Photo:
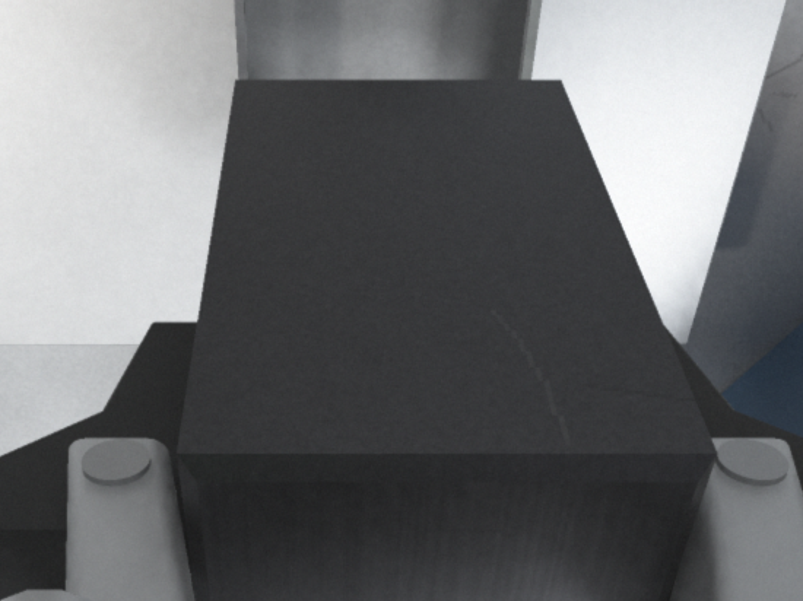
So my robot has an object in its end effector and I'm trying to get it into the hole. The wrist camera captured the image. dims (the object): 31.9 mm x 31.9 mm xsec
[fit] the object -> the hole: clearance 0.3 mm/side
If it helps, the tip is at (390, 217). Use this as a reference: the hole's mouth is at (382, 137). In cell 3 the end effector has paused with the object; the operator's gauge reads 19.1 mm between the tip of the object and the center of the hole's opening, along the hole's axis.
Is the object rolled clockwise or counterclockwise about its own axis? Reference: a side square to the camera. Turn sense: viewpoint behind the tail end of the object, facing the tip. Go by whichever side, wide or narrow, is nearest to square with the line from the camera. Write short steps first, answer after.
Across its tip, its midline runs from (255, 217) to (526, 217)
Square to the camera, that would run from (257, 232) to (527, 202)
So it's rolled about 7° clockwise
=> clockwise

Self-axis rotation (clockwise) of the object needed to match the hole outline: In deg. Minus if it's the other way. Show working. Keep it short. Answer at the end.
Across its tip, its midline runs from (255, 217) to (526, 217)
Matched to the hole, that would run from (255, 217) to (526, 217)
So it's rolled about 0°
=> 0

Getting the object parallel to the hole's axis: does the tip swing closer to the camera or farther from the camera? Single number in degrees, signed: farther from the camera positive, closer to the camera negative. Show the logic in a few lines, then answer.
If it were straight, the object would be seen about 30° from end-on
It's seen about 30° from end-on
Its tail end leans 30 - 30 = 0°
=> 0

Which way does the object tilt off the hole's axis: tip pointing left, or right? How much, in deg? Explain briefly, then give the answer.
Tip at (390, 217)
50 mm back along its center line: (423, 565)
If it were straight, that would be at (425, 565)
The difference has a component of 1.9 px left
At about 13.73 px/mm, that's 1.9 / 13.73 = 0.1 mm
Its tail end leans asin(0.1 / 50) = 0° that way
=> 0 degrees

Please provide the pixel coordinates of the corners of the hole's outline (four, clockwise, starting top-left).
(242, 1), (533, 1), (500, 252), (255, 252)

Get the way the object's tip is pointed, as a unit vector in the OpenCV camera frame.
[0.00, -0.67, 0.75]

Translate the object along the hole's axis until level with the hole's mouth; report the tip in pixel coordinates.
(382, 138)
